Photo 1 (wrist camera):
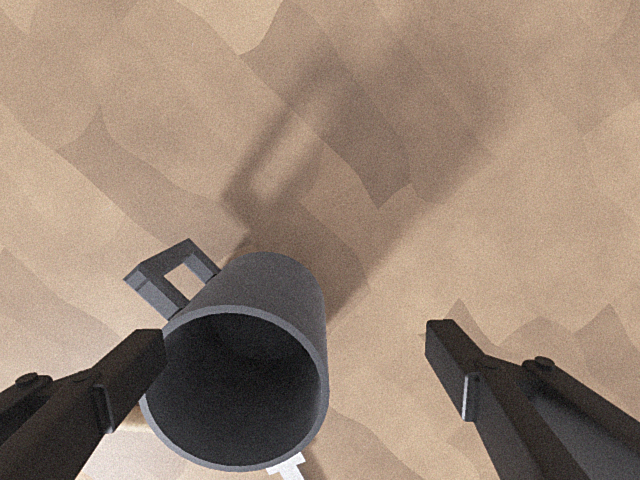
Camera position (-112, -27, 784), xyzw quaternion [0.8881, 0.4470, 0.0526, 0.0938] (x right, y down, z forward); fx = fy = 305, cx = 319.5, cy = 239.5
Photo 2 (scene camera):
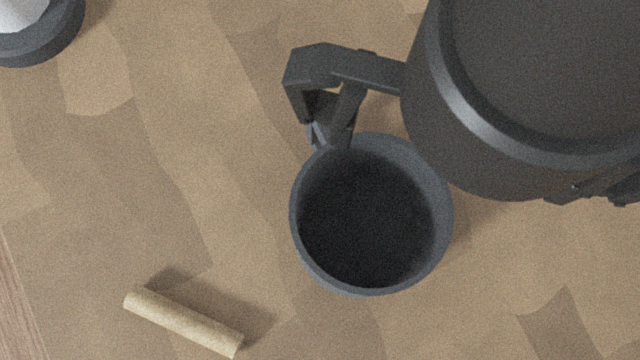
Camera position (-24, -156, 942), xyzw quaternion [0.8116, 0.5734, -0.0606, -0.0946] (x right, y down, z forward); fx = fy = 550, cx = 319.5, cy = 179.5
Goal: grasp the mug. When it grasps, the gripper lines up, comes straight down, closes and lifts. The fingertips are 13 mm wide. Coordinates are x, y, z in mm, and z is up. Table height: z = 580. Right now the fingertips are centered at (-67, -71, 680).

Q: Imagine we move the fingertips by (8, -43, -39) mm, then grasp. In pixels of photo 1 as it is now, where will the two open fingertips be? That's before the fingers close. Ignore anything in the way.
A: (150, 360) and (337, 354)

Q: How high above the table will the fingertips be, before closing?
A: 61 mm

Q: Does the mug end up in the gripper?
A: Yes.

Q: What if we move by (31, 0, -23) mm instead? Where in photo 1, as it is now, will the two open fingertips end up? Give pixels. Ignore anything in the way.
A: (235, 368) and (443, 361)
